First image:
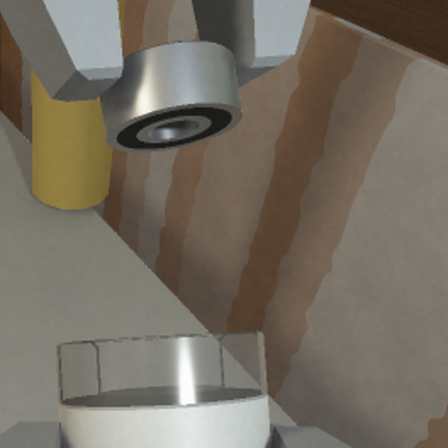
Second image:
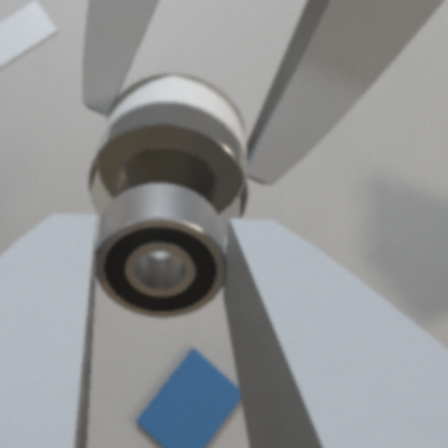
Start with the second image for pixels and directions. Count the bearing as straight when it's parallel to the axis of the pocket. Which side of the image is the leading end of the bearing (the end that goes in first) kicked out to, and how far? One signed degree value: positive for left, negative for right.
5°
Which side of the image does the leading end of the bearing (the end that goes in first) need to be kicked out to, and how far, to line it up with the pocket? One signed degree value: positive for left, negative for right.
-5°
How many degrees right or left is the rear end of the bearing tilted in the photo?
5° right.
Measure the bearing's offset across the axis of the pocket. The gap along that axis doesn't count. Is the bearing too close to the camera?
Yes.
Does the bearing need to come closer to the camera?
No.
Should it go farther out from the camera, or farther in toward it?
Farther out from the camera, 13.5 mm.
